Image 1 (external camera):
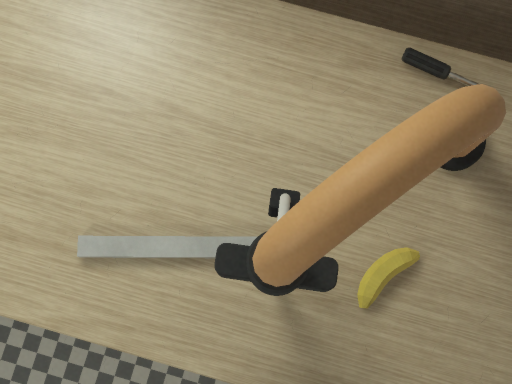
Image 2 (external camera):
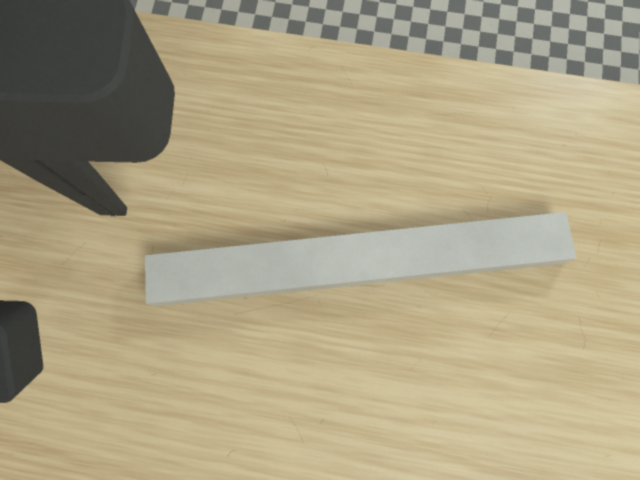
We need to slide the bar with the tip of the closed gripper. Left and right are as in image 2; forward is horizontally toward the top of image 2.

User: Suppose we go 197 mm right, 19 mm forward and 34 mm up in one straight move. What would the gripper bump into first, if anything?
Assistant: Nothing
